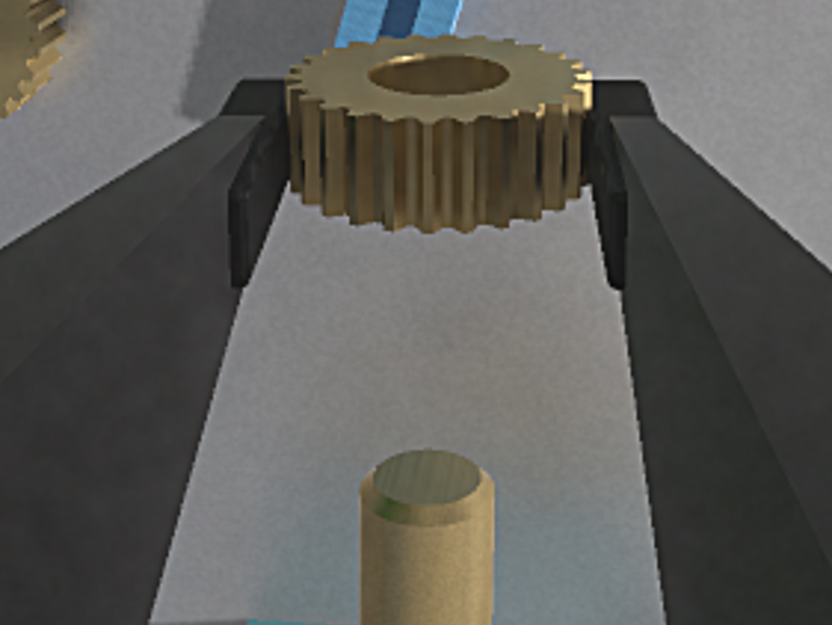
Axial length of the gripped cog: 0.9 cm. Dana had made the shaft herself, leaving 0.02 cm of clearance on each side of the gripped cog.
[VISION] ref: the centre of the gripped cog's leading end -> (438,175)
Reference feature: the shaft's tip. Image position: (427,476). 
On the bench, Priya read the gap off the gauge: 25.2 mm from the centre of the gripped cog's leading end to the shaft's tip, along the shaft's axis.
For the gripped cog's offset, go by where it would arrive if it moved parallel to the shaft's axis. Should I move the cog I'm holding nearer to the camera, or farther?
I should move it nearer.
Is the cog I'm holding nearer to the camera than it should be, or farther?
It's farther than it should be.
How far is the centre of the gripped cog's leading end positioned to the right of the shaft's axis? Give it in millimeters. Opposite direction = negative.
+0.7
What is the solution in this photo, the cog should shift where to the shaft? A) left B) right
A
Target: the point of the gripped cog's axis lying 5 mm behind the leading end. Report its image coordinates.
(438,120)
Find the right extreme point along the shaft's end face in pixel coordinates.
(481,476)
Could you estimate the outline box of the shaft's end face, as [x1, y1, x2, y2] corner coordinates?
[373, 449, 481, 505]
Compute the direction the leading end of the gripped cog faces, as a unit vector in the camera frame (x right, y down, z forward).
[-0.01, 0.96, 0.26]
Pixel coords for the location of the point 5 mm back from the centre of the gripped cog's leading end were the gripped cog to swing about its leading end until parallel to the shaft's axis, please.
(439,120)
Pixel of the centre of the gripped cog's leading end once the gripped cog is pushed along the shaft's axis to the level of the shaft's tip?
(435,441)
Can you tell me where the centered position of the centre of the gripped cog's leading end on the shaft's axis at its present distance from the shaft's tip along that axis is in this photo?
(430,200)
